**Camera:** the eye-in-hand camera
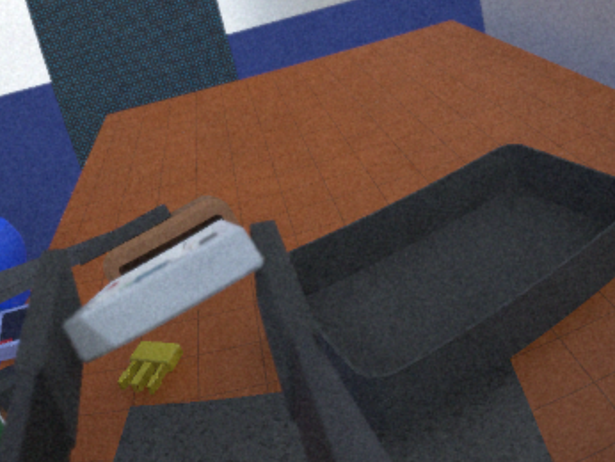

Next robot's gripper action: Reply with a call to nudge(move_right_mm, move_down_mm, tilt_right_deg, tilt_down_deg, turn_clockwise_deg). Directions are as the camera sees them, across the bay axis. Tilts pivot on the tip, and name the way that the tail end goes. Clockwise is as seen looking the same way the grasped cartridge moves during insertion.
nudge(0.3, -0.1, 1, 2, 1)
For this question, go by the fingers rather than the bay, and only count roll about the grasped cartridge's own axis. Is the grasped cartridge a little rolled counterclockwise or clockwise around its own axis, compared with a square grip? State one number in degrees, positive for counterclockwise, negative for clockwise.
22
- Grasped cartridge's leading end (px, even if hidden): (172, 264)
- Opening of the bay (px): (175, 253)
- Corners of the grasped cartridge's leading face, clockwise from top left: (111, 284), (221, 221), (234, 242), (124, 306)
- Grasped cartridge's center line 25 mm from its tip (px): (169, 274)
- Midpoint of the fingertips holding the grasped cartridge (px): (164, 278)
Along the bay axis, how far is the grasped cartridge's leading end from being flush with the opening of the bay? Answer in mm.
Hard to tell from nearly end-on: roughly 10 to 30 mm. A look from the side would help.
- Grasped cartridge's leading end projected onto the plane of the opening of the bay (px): (174, 253)
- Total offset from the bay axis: 0 mm
